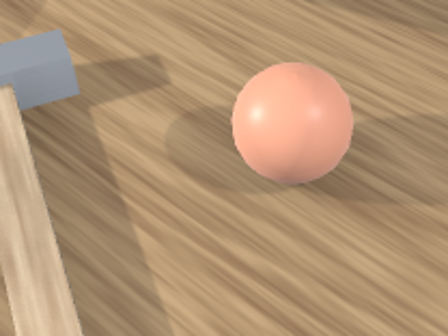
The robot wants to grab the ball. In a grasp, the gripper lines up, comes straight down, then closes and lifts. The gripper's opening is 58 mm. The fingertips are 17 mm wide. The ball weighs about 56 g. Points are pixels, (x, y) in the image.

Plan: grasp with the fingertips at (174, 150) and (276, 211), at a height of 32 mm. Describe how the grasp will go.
The fingers miss it, and close on air.
